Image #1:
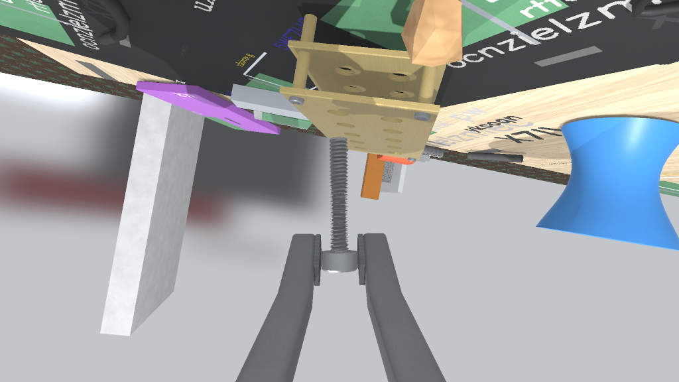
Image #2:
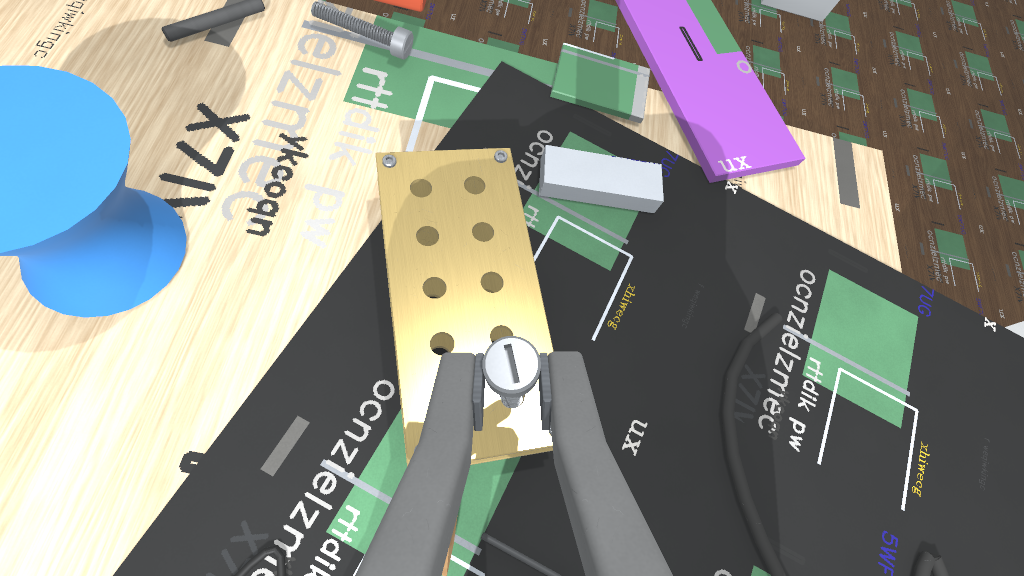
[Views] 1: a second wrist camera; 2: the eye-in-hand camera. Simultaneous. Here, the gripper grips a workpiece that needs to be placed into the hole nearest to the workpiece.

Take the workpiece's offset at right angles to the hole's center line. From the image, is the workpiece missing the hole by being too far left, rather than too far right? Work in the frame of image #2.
Yes
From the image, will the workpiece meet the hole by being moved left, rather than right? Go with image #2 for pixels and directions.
No
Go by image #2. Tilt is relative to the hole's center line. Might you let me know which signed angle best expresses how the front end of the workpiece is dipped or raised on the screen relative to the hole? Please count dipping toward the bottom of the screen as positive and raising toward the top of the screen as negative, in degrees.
-3°
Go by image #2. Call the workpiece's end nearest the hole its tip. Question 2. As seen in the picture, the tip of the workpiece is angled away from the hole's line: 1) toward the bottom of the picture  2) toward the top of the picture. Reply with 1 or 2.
2
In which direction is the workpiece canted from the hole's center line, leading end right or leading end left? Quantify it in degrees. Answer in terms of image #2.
Right, 10°
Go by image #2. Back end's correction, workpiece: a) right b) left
a
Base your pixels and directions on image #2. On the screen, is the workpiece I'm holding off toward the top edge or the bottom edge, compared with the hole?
bottom
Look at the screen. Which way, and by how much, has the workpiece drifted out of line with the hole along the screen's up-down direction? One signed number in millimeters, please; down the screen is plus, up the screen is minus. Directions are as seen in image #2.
+3 mm
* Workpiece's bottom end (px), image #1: [338, 138]
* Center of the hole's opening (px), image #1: [337, 112]
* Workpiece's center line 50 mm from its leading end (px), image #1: [339, 258]
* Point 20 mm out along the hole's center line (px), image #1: [329, 158]
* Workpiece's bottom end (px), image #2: [511, 397]
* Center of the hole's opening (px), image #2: [512, 395]
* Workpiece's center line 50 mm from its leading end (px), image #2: [511, 367]
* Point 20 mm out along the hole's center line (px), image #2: [522, 383]
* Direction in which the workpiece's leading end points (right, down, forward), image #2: [0.00, 0.35, 0.94]
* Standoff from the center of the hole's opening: 12 mm
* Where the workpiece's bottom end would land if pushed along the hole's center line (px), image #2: [506, 403]
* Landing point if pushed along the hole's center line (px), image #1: [343, 111]
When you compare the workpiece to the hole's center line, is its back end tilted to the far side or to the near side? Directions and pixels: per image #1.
Near side
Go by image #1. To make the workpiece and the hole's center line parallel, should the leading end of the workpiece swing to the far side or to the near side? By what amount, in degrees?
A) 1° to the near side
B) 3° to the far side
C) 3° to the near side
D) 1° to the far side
C
